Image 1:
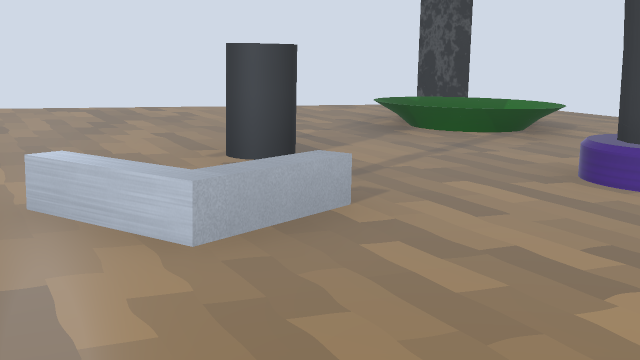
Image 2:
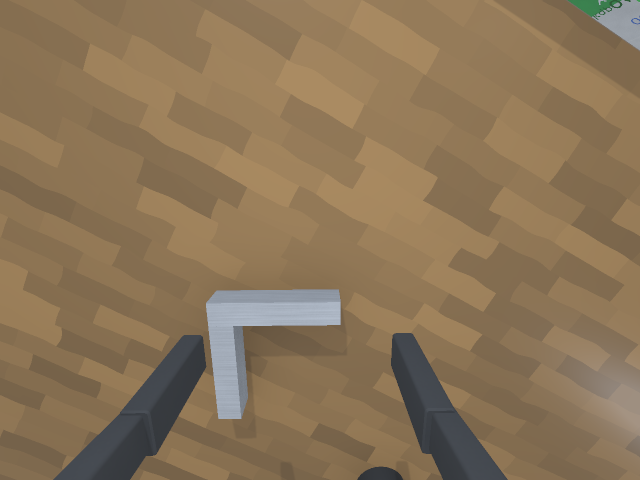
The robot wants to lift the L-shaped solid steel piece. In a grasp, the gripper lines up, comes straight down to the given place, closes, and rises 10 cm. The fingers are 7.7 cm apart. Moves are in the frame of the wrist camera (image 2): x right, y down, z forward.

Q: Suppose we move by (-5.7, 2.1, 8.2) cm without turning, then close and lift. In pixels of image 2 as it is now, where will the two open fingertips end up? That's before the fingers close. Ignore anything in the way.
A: (168, 337) and (280, 336)

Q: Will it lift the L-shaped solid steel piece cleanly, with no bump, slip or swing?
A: Yes.

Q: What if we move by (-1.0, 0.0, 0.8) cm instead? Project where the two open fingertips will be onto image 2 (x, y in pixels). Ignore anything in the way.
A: (190, 344) and (365, 342)

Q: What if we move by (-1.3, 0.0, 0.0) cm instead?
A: (174, 351) and (360, 349)

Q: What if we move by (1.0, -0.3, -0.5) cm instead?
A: (225, 348) and (419, 346)

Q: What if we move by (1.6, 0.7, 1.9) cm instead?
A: (254, 352) and (416, 351)
